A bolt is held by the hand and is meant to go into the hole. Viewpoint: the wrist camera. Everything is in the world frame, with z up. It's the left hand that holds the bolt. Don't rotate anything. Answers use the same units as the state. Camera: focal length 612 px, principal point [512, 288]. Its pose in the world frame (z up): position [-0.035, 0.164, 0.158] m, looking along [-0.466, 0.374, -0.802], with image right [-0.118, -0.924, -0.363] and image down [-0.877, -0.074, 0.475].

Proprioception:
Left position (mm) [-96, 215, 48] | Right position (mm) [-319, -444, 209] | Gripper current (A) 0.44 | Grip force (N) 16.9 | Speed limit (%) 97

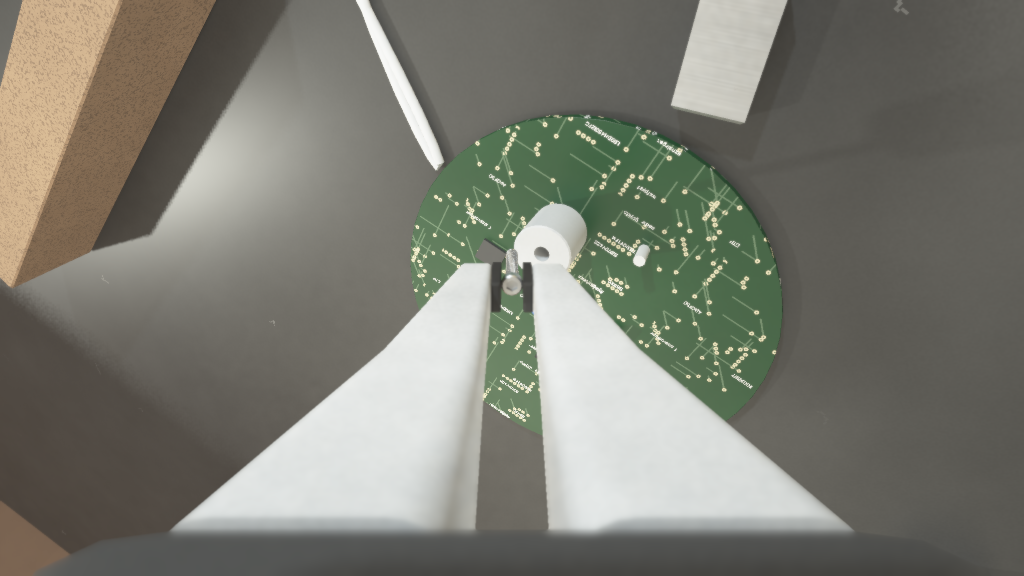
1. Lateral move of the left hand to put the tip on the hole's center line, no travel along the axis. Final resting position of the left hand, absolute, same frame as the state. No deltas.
[-101, 211, 48]

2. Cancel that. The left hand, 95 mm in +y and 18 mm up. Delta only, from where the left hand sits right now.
[0, 95, 18]
